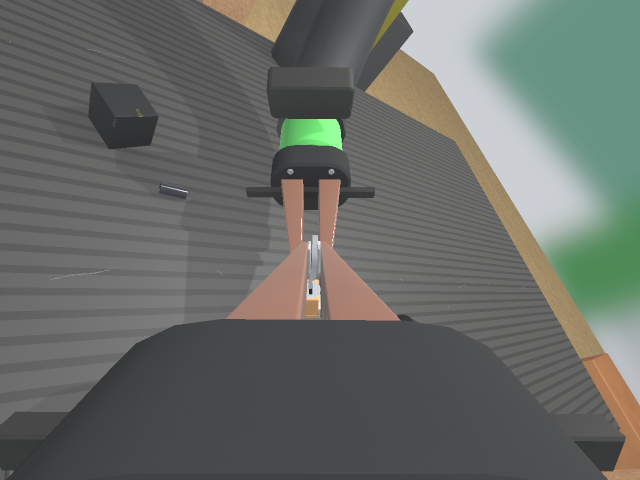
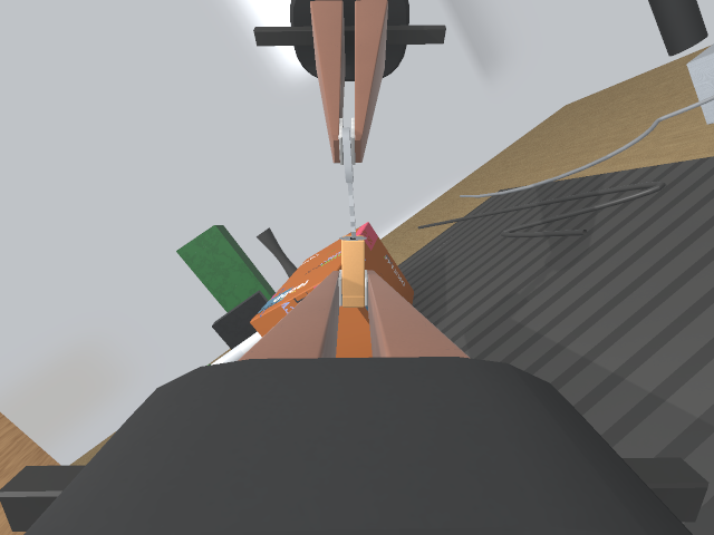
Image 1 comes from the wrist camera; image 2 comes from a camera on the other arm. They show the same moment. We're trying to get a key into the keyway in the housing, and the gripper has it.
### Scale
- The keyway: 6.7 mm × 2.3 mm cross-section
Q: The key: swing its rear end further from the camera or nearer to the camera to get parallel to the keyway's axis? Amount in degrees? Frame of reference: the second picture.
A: 0°

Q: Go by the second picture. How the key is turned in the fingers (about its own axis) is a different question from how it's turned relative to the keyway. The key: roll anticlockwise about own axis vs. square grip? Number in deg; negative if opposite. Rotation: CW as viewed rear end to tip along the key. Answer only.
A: 0

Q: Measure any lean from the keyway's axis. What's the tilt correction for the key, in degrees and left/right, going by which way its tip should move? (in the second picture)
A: 4° left

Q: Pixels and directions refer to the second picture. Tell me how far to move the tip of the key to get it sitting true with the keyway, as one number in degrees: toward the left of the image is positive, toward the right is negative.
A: 4°

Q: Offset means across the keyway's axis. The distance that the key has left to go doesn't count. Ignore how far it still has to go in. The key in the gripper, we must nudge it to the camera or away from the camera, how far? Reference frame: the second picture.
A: Away from the camera, 2 mm.

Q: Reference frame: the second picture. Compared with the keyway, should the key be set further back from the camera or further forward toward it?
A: Further back
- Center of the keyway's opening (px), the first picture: (310, 289)
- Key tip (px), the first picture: (309, 286)
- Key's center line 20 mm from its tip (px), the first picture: (311, 270)
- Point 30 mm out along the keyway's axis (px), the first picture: (310, 265)
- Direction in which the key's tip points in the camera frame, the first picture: [-0.08, 0.56, 0.83]
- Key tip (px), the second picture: (354, 237)
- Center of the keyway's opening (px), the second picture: (353, 238)
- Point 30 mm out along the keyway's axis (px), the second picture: (352, 167)
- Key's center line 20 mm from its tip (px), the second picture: (350, 191)
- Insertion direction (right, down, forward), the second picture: [0.01, 0.96, 0.26]
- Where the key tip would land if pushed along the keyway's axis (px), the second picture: (354, 239)
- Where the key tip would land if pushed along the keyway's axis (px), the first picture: (309, 286)
